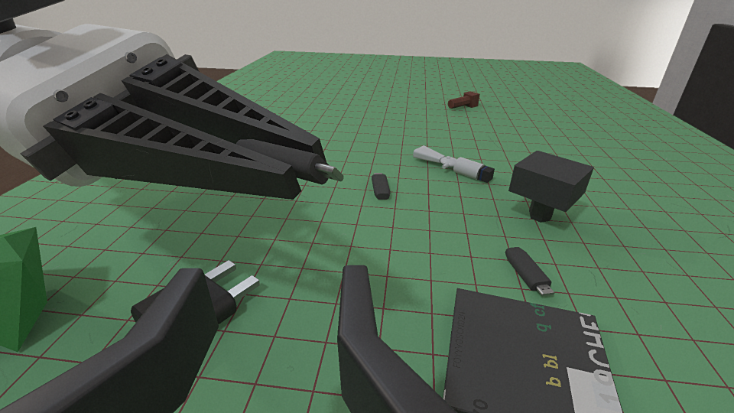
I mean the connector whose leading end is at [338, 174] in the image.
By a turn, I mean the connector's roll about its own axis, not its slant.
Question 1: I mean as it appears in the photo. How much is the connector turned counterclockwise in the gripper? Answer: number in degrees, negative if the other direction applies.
25.6
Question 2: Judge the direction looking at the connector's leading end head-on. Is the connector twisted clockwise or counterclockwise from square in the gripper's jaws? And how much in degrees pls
counterclockwise, 25.6 degrees
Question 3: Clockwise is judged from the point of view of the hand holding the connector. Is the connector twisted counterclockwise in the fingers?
no
